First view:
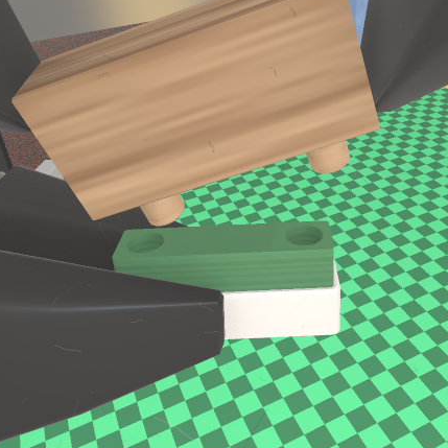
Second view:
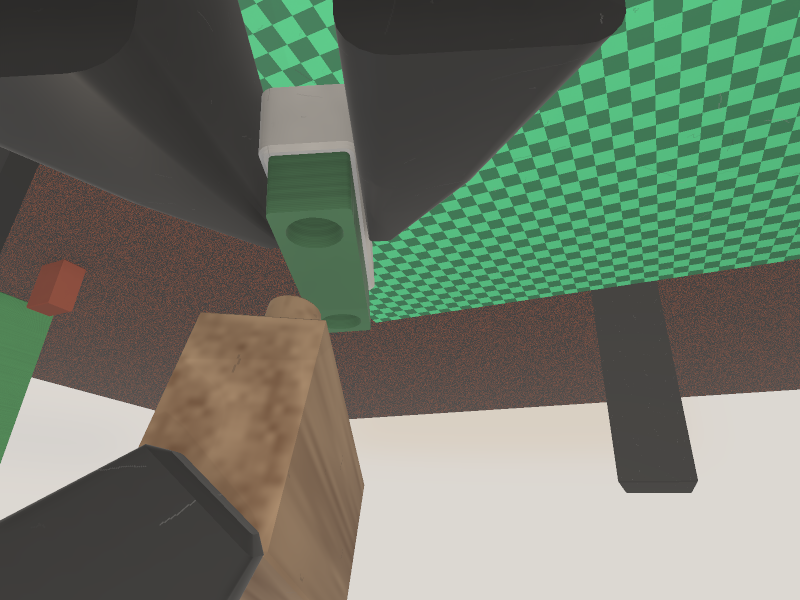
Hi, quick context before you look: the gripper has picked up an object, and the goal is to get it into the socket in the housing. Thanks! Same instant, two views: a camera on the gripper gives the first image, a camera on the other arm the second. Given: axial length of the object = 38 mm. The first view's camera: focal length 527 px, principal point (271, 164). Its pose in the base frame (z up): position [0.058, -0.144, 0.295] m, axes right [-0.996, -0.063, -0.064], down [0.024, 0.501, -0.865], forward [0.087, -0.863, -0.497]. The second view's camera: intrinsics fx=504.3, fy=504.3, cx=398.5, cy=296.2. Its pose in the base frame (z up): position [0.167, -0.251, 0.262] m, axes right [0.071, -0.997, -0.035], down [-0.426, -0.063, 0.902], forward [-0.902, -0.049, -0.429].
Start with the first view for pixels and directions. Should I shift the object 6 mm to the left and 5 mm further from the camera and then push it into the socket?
No. Swing the object's back end 16.7° to the right and 8.8° further from the camera, pivoting on its leading end. Then make that move, and slide it straight in.
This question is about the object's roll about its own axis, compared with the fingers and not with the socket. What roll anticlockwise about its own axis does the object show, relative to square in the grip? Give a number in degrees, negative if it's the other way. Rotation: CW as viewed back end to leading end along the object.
1.4
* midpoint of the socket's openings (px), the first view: (224, 238)
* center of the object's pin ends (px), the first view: (247, 189)
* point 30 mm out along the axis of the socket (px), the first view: (212, 118)
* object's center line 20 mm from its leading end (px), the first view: (213, 112)
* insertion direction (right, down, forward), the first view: [0.05, 0.91, 0.40]
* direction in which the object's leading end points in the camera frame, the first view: [0.32, 0.78, 0.54]
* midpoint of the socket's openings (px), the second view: (330, 285)
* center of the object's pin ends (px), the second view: (314, 372)
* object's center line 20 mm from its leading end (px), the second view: (288, 475)
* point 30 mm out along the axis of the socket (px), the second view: (333, 447)
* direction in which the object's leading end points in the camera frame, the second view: [0.11, -0.76, 0.64]
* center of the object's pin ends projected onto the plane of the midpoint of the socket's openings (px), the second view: (314, 301)
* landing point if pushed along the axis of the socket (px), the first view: (252, 247)
